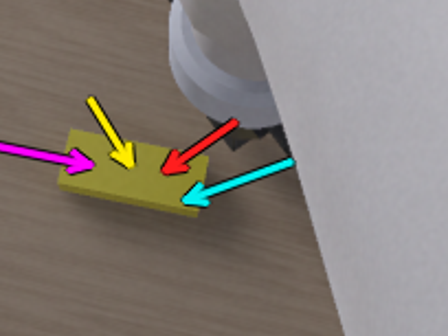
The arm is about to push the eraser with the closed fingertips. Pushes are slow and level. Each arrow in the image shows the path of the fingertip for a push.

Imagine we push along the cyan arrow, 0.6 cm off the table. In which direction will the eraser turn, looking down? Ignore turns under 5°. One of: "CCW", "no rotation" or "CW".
CW

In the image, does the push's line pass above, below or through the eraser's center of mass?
Below it

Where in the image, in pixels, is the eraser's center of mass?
(133, 173)

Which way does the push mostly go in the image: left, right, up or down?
left

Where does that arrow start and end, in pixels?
From (290, 162) to (186, 200)
